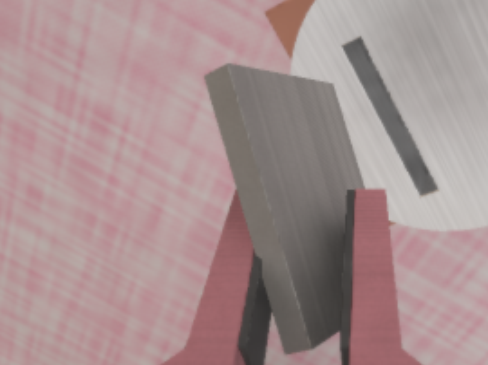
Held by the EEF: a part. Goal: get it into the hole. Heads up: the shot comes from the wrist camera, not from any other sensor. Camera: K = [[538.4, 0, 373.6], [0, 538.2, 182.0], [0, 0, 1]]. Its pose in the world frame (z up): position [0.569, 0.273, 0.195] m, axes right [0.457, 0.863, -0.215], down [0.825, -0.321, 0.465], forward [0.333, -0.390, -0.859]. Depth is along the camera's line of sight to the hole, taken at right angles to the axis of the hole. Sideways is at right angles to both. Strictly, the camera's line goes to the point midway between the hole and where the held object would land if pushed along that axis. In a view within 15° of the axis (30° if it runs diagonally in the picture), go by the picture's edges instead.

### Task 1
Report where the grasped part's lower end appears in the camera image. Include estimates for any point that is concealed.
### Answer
[354, 190]
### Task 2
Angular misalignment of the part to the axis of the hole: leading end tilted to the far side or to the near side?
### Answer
far side
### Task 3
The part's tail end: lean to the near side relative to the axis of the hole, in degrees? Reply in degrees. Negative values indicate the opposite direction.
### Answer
+14.9
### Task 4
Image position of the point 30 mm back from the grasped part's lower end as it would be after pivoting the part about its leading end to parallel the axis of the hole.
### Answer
[314, 268]
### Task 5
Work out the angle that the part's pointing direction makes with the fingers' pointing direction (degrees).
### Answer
48.2°
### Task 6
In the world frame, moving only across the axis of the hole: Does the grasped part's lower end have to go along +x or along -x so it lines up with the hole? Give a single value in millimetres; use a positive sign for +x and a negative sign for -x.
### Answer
-1
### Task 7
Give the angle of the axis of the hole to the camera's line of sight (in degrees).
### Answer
24.2°
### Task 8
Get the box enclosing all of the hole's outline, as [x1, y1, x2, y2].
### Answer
[341, 37, 438, 196]
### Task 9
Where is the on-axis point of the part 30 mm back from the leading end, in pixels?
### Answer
[279, 204]
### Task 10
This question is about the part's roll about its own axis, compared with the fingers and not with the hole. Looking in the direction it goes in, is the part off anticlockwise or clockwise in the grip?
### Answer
anticlockwise
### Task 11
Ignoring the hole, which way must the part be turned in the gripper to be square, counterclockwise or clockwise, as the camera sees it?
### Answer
It must be turned clockwise in the gripper.
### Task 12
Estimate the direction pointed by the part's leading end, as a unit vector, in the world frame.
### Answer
[0.44, 0.03, -0.90]
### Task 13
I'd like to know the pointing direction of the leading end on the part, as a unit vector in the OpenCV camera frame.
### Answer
[0.42, -0.07, 0.90]
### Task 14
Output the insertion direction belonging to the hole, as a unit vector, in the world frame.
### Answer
[0.00, 0.00, -1.00]
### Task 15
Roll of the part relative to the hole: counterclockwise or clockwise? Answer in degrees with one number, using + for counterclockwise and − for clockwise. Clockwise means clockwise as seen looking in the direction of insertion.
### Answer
-1.2
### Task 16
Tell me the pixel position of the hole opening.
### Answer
[391, 121]
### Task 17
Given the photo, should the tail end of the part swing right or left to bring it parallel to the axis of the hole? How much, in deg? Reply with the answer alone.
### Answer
right, 21.4°
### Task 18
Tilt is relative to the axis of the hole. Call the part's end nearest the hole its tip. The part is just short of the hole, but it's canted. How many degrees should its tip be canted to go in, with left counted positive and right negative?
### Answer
+21.4°
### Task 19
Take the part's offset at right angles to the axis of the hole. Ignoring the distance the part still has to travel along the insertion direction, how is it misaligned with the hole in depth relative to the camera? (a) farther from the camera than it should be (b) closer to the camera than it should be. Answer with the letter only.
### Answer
a
